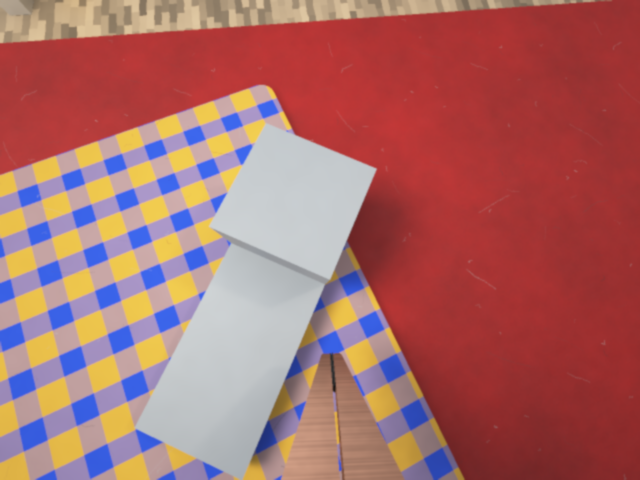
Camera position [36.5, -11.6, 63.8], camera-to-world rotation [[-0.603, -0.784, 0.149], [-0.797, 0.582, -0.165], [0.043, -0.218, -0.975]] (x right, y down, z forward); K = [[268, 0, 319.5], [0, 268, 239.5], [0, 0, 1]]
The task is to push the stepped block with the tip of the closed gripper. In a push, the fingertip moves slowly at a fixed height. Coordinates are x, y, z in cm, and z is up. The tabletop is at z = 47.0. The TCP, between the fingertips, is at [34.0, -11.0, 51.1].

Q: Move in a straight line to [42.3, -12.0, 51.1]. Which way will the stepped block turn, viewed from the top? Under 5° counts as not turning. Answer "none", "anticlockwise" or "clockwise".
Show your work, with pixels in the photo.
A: The push goes from [331, 356] to [244, 200].
In the photo, it goes mostly up.
The center of mass is at [279, 256]. Projected to the push's height, it's at [274, 249].
The push's line passes through the center of mass.
Pushing up, through the center of mass, slides it with almost no turn.
Answer: none
